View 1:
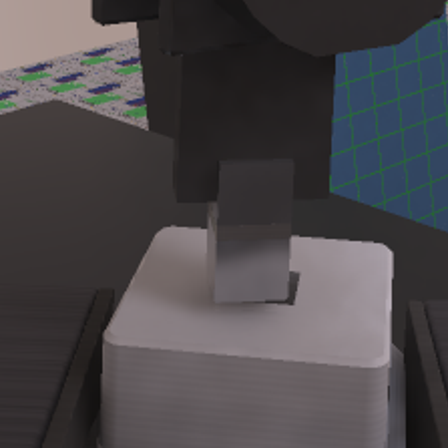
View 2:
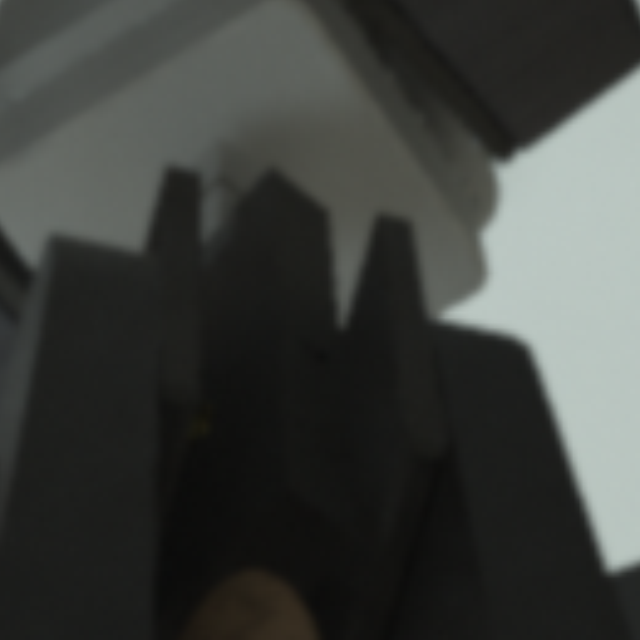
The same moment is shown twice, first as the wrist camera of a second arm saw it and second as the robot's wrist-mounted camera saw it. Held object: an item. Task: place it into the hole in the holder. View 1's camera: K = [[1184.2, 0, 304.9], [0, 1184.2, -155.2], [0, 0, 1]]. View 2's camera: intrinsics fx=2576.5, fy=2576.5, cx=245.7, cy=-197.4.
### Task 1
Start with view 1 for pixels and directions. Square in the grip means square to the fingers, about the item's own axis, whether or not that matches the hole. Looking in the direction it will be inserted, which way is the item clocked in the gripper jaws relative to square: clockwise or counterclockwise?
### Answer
Clockwise
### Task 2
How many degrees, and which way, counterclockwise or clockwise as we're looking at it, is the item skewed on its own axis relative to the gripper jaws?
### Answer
26 degrees clockwise
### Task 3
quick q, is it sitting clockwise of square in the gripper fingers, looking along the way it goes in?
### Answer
yes
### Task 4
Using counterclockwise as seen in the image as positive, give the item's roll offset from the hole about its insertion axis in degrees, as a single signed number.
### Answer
16
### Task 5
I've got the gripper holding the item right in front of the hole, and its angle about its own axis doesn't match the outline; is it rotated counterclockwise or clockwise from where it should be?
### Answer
It's rotated 16° counterclockwise from where it should be.
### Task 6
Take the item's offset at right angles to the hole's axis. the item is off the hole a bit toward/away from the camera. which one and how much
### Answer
toward, 2.2 mm
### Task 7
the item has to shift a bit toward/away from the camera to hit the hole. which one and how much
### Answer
away, 2.2 mm
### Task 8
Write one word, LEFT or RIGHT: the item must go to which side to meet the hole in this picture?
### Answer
RIGHT
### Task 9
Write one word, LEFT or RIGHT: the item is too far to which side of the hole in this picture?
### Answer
LEFT
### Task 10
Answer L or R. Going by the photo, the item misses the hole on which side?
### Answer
L
